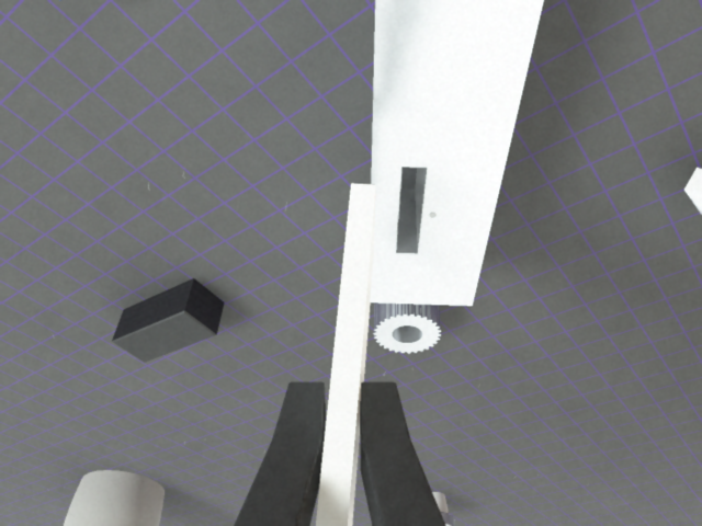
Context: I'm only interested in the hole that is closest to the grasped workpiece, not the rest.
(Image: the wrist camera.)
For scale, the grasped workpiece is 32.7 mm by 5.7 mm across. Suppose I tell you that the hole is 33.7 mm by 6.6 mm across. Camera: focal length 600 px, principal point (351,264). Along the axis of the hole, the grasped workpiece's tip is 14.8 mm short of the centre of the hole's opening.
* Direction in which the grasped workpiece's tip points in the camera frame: [0.09, -0.90, 0.44]
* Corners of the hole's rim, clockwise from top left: (402,167), (427,168), (417,254), (396,253)
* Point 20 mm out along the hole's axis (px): (412,265)
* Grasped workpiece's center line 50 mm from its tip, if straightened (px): (356,391)
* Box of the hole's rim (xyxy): [396, 167, 427, 254]

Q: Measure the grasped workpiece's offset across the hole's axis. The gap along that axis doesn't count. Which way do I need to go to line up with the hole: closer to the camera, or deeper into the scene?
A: Deeper into the scene.
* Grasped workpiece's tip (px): (363,219)

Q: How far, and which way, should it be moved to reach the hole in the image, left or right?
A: 12.6 mm right
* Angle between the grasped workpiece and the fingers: 30.9°

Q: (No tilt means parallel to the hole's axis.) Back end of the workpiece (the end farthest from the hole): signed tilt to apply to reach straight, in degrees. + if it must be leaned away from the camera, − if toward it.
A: -15.7°

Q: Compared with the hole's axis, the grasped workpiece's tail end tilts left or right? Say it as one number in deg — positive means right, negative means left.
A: -3.3
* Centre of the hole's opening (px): (410,213)

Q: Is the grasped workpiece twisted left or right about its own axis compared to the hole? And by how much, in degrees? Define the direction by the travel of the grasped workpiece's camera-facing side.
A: 0.0°
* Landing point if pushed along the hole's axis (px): (365,181)
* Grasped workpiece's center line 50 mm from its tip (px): (346,415)
